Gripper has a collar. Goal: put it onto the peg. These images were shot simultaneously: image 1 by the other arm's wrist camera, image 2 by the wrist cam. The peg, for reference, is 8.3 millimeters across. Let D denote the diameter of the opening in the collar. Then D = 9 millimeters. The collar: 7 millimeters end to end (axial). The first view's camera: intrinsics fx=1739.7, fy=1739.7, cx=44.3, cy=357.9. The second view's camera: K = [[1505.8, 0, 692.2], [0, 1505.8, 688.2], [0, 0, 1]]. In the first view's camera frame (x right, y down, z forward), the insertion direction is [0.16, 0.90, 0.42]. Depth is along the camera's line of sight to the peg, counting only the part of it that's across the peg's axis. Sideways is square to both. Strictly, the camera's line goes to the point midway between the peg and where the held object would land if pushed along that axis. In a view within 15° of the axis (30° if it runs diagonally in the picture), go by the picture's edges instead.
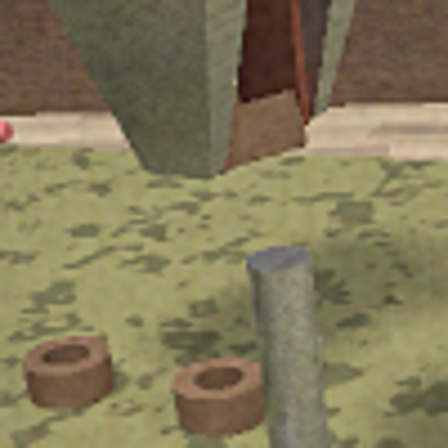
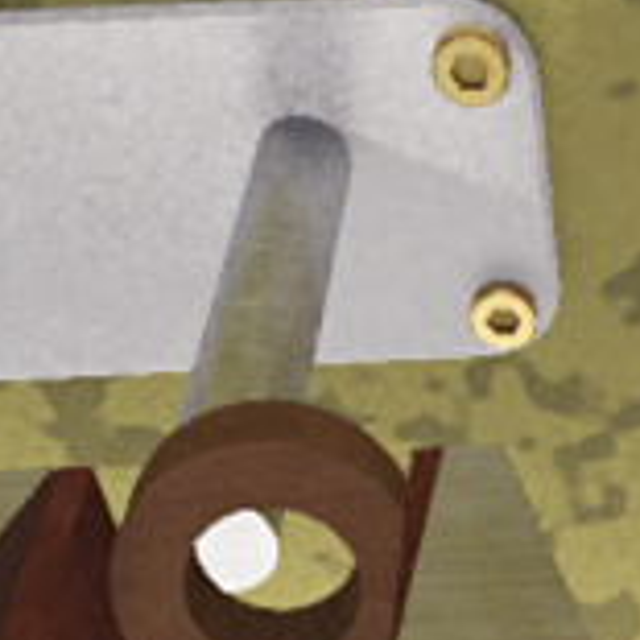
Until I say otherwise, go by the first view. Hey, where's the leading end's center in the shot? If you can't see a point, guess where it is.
(249, 161)

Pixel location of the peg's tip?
(278, 258)

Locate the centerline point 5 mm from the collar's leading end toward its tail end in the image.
(239, 125)

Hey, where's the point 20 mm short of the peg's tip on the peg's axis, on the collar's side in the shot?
(261, 110)

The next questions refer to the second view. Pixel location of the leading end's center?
(278, 536)

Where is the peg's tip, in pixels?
(211, 544)

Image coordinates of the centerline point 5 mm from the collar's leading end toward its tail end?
(275, 571)

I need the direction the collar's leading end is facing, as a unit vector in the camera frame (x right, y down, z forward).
[-0.20, -0.47, 0.86]

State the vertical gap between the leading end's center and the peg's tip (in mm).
10

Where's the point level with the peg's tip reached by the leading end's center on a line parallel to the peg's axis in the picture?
(299, 432)

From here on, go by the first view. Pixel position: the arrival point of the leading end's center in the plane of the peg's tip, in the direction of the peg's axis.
(257, 228)

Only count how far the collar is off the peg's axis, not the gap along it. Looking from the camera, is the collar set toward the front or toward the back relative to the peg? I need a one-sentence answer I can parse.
It is set toward the back.

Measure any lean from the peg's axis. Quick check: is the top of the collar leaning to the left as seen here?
Yes.

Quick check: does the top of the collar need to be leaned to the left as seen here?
No.

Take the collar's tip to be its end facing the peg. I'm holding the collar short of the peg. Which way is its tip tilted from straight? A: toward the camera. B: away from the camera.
A

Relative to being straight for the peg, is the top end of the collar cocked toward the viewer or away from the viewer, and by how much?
Away from the viewer, 18°

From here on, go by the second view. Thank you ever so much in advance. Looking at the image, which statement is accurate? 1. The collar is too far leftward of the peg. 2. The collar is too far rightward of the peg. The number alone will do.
2

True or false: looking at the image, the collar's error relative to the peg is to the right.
True
